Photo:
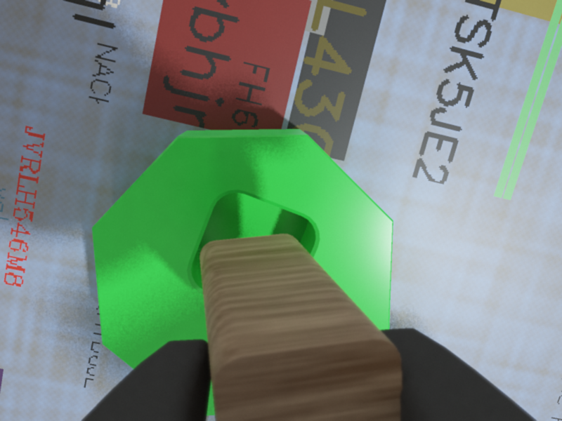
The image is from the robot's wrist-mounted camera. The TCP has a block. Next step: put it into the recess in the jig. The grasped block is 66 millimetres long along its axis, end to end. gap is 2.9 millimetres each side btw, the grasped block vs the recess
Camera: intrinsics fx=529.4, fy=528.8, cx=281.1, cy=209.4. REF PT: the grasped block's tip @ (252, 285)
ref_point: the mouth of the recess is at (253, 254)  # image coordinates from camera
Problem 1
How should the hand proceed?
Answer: Tilt the block's tail end 7° to the left and 3° further from the camera, pivoting on its tip. Roll it 25° clockwise, as seen from its tail end. Shift the block 2.4 mm nearer to the camera. Then push it straight in.
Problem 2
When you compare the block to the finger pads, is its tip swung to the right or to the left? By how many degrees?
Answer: Left, 10°
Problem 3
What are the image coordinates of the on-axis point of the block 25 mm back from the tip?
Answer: (267, 321)
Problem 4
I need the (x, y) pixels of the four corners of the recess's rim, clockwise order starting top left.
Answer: (221, 186), (323, 225), (283, 319), (184, 284)
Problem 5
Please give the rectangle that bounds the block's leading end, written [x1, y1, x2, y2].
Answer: [198, 232, 303, 338]
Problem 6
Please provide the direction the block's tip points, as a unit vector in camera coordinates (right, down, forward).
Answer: [-0.18, -0.17, 0.97]
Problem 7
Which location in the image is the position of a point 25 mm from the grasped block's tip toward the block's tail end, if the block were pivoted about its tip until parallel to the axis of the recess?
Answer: (253, 327)
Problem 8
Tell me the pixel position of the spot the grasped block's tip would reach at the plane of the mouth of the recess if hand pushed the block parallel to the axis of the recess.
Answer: (252, 262)
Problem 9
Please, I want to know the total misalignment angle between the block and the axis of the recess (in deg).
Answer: 7°
